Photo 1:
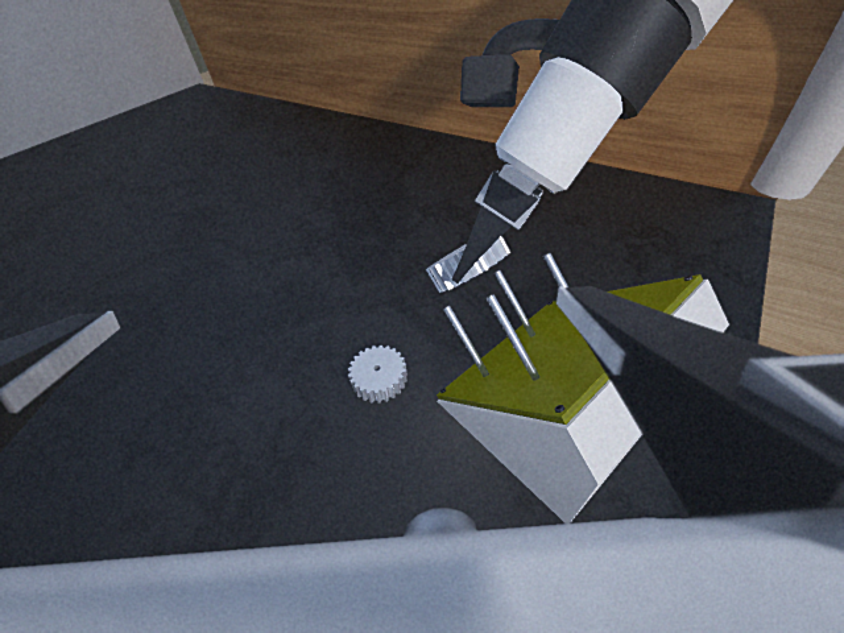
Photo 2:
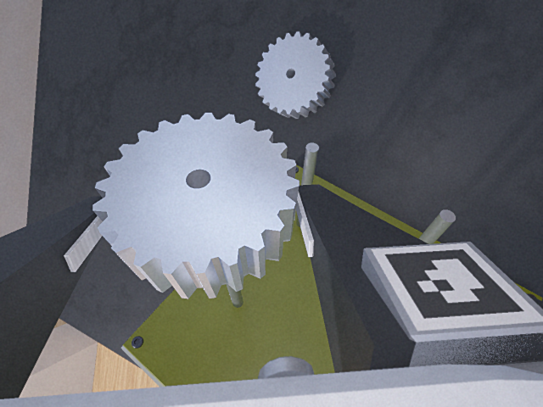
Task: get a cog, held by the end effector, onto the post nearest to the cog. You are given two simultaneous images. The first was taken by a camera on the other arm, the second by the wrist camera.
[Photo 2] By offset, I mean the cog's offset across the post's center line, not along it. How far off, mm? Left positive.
0.9 mm
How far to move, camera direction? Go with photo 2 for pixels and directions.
1.4 mm toward the camera.
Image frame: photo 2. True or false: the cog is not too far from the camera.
False
